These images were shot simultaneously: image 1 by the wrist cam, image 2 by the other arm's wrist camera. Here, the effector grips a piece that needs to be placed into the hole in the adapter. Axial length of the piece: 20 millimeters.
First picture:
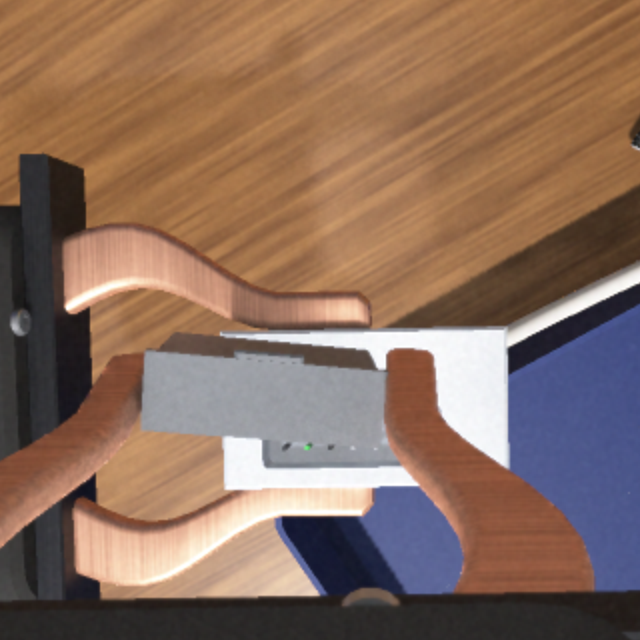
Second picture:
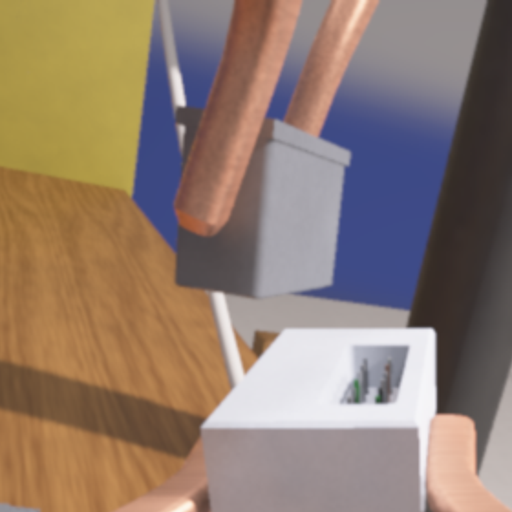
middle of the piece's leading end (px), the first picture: [269, 373]
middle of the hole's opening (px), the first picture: [351, 437]
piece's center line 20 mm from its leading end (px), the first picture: [265, 400]
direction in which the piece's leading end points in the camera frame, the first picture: [-0.11, -0.21, 0.97]
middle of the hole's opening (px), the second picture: [368, 371]
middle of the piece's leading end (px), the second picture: [262, 285]
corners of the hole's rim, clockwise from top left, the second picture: [347, 344], [410, 344], [396, 404], [315, 404]
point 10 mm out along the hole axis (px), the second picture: [365, 308]
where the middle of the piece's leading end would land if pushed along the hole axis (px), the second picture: [273, 395]
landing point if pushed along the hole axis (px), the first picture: [283, 369]
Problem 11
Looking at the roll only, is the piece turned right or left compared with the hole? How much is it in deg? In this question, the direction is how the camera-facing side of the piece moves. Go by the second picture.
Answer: left, 7°
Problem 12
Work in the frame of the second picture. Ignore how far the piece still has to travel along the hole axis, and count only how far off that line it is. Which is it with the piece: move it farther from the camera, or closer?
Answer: Move it farther from the camera, 9.7 mm.
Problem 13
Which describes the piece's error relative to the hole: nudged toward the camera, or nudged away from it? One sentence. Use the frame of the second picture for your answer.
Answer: It's nudged toward the camera.
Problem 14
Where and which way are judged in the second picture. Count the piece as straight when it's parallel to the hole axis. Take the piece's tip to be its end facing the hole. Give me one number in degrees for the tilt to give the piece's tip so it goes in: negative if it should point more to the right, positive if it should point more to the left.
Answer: -10°
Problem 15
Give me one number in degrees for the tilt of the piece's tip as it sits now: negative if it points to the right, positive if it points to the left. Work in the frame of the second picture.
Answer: +10°
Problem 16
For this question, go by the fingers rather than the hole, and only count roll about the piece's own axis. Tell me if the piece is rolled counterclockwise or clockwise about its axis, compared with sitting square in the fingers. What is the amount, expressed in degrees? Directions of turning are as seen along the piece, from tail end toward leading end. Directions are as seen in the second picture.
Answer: clockwise, 7°
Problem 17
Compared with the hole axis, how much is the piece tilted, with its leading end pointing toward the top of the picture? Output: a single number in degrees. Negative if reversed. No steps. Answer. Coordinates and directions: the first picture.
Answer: 9
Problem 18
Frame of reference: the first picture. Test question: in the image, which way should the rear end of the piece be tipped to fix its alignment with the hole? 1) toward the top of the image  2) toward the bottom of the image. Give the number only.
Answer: 1
